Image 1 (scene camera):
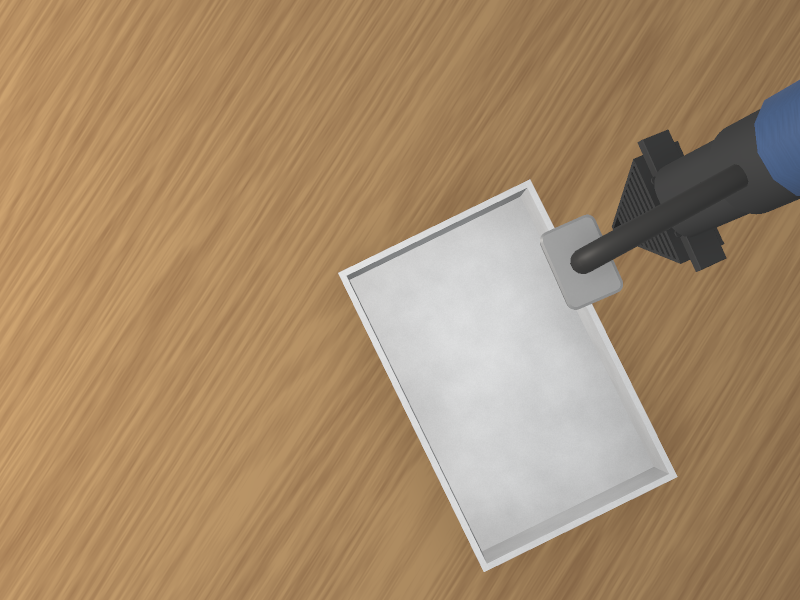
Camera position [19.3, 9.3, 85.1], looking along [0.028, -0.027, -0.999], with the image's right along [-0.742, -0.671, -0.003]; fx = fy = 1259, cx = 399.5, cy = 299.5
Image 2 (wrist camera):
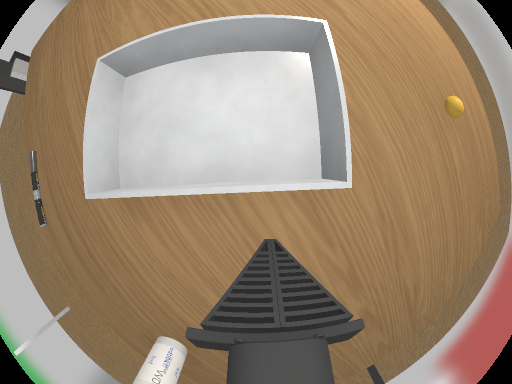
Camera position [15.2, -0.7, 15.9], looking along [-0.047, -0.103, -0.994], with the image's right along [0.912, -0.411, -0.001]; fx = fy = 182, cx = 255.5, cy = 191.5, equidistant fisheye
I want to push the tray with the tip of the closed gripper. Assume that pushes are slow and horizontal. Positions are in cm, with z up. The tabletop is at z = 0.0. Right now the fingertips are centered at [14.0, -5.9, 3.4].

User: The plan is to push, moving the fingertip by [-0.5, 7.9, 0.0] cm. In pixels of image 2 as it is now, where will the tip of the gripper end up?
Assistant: [217, 146]

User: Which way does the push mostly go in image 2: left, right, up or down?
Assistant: up

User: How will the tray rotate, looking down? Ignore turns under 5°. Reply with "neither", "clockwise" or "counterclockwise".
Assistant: neither
